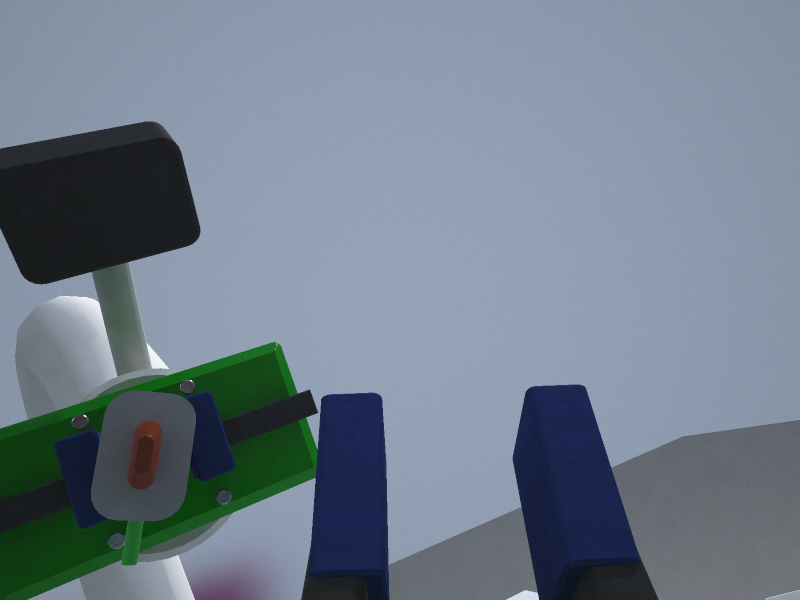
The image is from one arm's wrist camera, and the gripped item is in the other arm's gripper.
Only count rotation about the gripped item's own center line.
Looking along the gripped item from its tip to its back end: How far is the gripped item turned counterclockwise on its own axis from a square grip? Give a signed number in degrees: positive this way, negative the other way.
-25

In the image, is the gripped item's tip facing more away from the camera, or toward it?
Toward

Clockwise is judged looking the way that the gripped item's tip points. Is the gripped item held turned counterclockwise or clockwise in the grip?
Counterclockwise

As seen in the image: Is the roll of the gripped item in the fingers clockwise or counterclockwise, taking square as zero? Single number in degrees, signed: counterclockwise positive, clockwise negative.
-25

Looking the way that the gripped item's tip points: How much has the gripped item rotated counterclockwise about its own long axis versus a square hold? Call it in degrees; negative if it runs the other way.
25
